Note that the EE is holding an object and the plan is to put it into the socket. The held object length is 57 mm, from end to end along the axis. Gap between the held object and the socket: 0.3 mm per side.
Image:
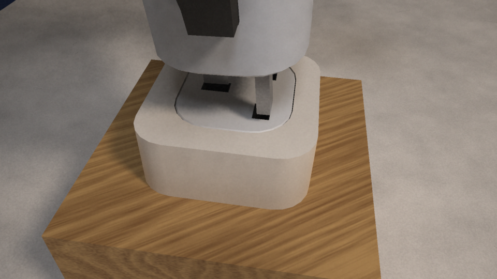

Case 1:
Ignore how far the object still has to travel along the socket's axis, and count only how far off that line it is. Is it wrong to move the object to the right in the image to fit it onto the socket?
Yes
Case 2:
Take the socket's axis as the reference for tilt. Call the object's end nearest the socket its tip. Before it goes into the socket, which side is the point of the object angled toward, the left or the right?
It's angled toward the right.
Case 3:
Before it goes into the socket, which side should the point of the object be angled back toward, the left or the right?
It should be angled back toward the left.
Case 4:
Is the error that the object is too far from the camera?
No
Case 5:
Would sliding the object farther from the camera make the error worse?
No
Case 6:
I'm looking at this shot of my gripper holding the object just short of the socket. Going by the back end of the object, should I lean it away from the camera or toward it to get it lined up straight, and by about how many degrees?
Away from the camera, 6°
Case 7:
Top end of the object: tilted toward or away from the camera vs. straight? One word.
toward
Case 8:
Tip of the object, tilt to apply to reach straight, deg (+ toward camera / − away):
6°
